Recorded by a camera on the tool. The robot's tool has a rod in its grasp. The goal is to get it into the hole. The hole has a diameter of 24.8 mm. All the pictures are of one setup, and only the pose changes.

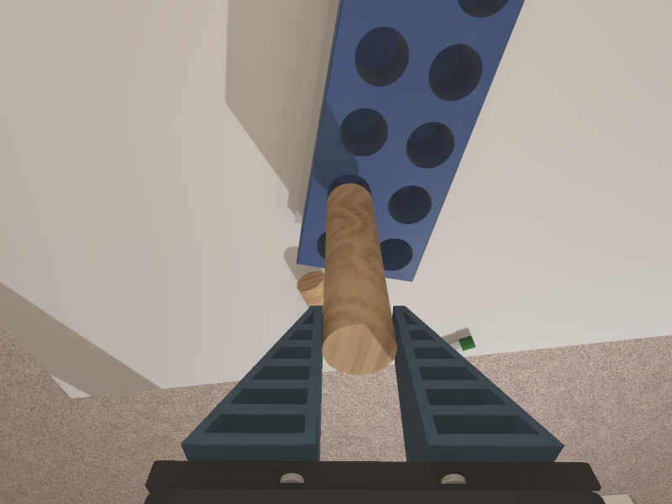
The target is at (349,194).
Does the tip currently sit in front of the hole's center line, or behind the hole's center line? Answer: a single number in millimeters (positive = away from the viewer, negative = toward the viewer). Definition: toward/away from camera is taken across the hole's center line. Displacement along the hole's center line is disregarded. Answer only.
0.0

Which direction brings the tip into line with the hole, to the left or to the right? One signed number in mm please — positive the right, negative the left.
0.0

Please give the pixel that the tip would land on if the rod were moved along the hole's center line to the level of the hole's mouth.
(349,194)

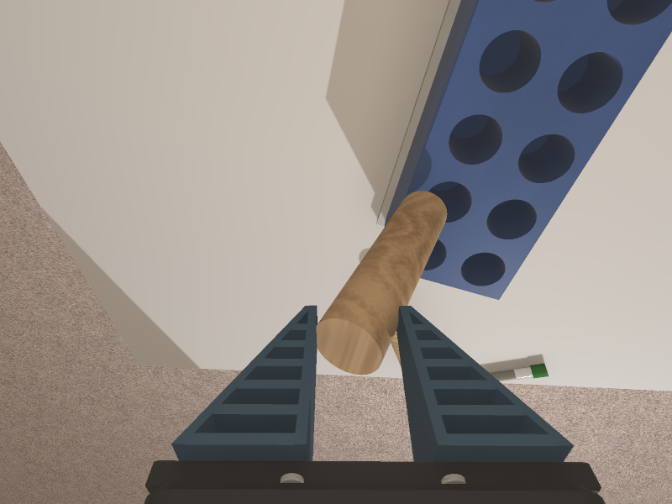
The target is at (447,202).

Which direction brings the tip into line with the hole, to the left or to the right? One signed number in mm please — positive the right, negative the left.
12.8

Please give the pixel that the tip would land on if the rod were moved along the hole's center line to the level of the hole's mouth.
(422,201)

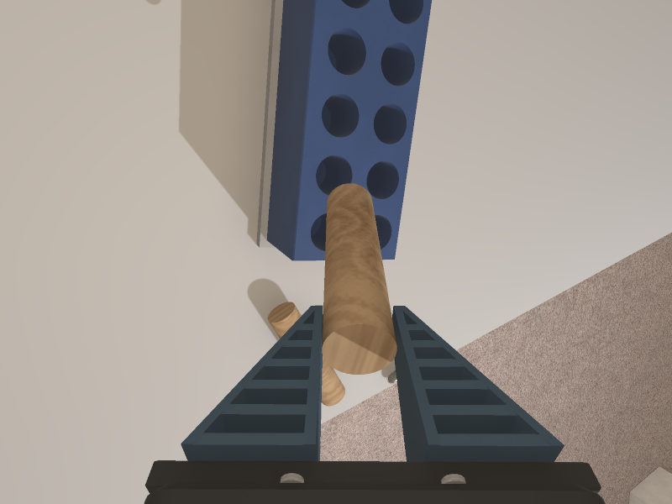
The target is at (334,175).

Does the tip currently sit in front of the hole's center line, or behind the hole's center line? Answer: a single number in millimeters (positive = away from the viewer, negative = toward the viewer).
-4.4

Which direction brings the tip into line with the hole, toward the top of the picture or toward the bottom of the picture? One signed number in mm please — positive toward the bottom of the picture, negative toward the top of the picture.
-13.6

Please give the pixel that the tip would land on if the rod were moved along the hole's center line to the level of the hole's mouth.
(323,196)

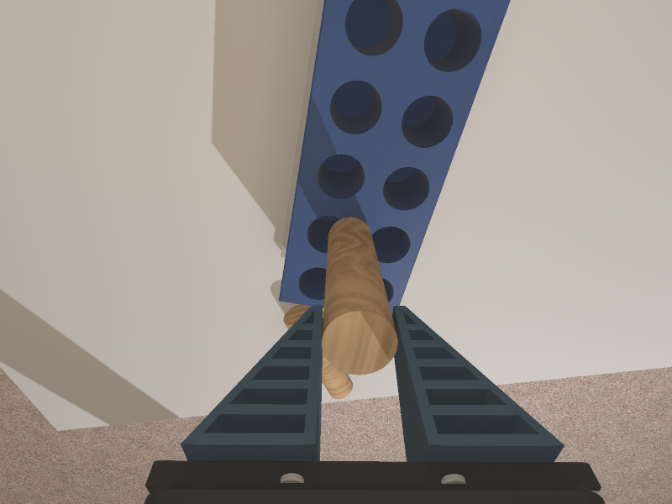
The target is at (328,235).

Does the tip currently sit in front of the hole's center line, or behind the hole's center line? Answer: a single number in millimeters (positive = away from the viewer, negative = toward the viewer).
-0.4

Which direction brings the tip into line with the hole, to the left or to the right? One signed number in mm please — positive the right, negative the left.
-11.9

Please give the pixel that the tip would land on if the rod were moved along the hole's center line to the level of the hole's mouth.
(349,234)

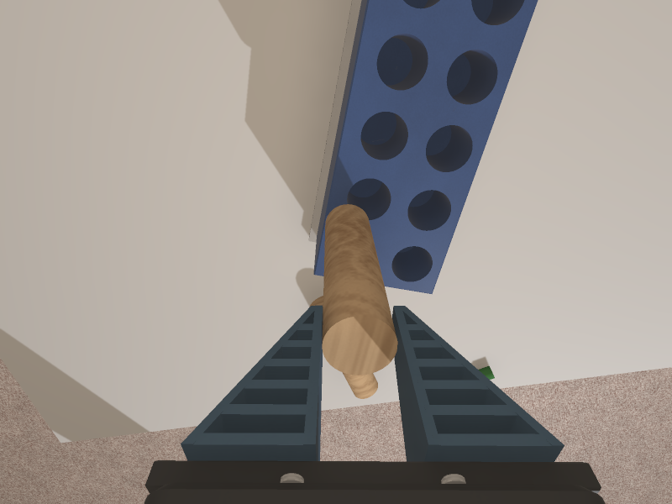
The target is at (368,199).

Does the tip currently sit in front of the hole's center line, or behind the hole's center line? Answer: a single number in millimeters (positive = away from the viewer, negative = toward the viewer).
8.6

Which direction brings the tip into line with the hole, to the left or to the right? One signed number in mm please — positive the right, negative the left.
14.3

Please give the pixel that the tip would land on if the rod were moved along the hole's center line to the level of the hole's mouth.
(346,218)
